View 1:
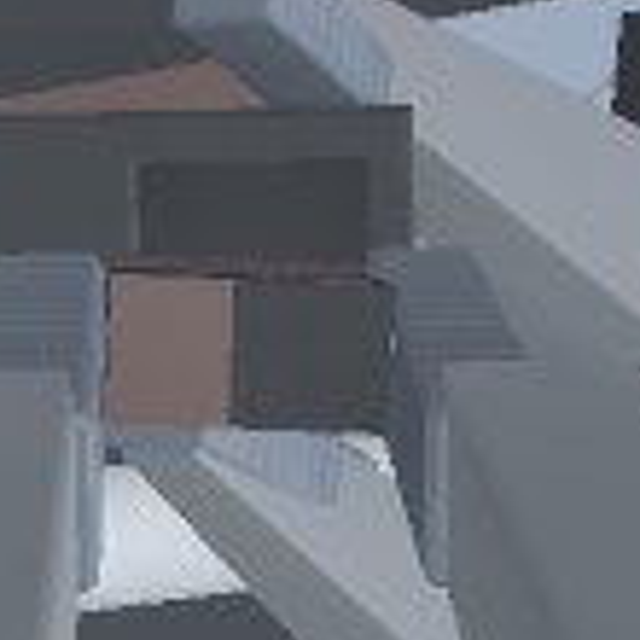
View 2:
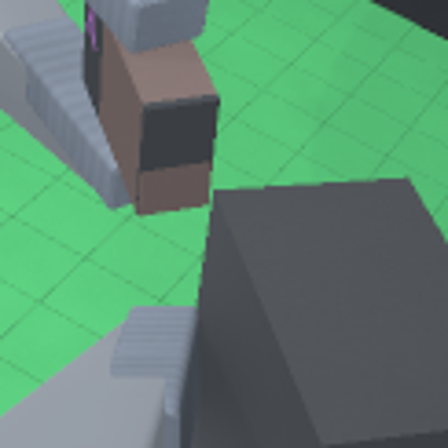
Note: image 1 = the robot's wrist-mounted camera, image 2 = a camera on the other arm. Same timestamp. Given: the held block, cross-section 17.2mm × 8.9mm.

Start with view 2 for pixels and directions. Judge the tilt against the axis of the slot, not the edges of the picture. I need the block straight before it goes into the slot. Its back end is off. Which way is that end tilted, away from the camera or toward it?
Toward the camera.
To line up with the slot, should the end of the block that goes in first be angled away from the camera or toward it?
toward
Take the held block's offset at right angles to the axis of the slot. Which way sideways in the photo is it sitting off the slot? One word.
left
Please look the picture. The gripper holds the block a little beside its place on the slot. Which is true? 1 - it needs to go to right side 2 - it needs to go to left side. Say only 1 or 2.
1
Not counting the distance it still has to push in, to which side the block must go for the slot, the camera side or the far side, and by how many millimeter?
To the far side, 3 mm.
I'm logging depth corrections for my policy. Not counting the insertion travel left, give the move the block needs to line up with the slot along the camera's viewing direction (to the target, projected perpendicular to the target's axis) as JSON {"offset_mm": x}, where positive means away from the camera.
{"offset_mm": 3}
